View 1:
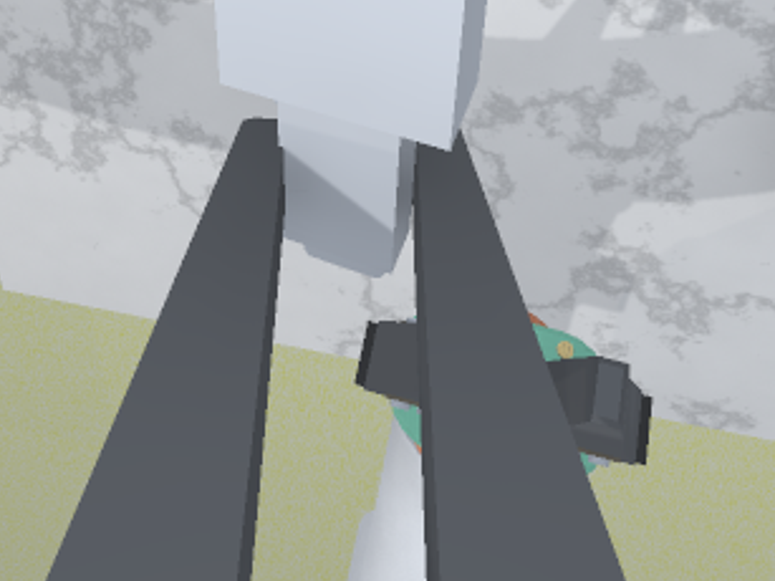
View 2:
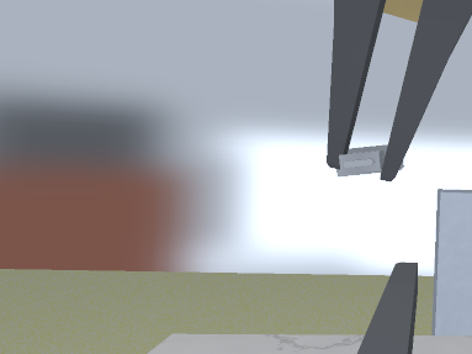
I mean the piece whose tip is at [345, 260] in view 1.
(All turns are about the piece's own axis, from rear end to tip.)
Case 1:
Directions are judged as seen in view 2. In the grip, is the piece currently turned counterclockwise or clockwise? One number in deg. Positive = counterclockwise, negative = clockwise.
19.8
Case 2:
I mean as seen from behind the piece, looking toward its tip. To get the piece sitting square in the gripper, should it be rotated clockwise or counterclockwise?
Counterclockwise
